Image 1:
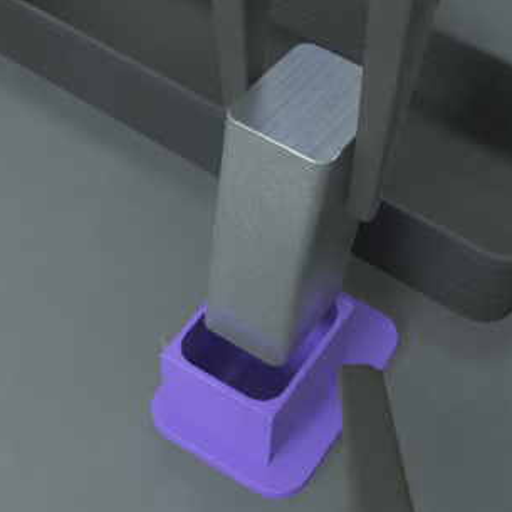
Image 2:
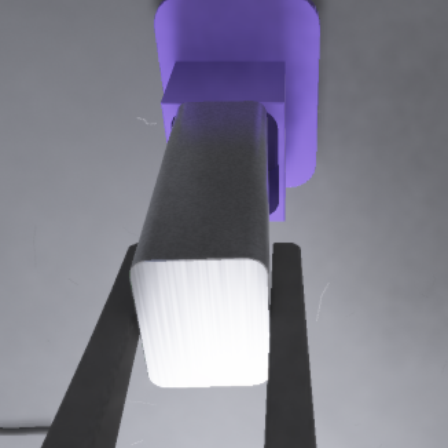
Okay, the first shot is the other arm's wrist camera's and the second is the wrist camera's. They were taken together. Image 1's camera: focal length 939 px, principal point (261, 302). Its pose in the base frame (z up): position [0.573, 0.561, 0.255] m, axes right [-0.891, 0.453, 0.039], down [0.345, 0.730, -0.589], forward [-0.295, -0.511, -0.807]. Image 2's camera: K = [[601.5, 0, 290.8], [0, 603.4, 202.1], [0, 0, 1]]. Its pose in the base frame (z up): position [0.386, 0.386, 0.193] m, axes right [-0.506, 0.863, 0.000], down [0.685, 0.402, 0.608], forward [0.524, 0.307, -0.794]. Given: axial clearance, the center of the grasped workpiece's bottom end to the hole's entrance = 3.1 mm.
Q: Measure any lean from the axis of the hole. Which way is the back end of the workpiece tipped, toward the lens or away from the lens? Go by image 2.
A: Toward the lens
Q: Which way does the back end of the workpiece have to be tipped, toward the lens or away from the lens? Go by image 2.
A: Away from the lens
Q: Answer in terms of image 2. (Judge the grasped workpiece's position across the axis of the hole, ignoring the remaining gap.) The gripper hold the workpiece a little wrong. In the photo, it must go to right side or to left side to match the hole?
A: Right side
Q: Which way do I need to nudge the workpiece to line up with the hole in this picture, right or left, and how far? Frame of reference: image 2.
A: Right, 1.5 mm
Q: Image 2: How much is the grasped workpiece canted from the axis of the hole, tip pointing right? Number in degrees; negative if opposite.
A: -1
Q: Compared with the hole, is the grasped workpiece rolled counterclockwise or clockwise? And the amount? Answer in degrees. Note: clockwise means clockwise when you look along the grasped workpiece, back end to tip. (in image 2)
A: 0 deg
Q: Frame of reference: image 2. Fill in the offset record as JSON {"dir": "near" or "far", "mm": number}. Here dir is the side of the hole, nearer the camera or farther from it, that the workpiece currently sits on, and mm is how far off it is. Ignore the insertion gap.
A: {"dir": "near", "mm": 6.6}
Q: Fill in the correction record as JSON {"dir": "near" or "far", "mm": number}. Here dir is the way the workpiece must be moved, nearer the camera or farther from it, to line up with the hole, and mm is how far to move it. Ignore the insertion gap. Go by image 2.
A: {"dir": "far", "mm": 6.6}
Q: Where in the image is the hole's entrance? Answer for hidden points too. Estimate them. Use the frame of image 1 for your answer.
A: (260, 328)
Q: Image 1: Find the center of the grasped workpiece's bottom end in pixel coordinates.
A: (272, 306)
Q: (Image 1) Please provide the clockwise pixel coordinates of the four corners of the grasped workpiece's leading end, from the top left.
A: (266, 248), (343, 291), (279, 371), (198, 323)
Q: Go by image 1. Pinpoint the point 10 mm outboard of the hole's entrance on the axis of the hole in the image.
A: (261, 308)
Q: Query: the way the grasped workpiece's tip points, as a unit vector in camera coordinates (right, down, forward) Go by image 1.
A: [-0.11, 0.62, 0.77]
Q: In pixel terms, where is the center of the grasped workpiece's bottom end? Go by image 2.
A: (224, 154)
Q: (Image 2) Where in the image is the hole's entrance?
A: (227, 166)
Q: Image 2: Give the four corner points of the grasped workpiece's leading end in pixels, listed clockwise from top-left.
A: (175, 101), (266, 100), (269, 202), (186, 203)
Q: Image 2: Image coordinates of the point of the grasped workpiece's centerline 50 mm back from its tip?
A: (213, 248)
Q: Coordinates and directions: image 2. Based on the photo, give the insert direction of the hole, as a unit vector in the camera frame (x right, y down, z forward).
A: [0.00, -0.61, 0.79]
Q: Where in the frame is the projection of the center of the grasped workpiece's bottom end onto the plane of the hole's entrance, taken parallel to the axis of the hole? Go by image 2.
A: (225, 149)
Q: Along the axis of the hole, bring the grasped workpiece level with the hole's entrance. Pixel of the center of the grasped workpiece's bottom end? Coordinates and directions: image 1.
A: (272, 312)
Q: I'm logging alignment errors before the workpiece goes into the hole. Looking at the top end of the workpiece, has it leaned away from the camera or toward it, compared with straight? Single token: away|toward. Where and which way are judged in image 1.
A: away
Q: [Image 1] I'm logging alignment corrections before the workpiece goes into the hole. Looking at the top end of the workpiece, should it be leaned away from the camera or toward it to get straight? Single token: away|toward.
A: toward
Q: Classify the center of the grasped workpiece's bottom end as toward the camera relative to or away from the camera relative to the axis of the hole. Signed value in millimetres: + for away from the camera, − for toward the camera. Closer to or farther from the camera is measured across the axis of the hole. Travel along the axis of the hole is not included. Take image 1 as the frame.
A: 6.0
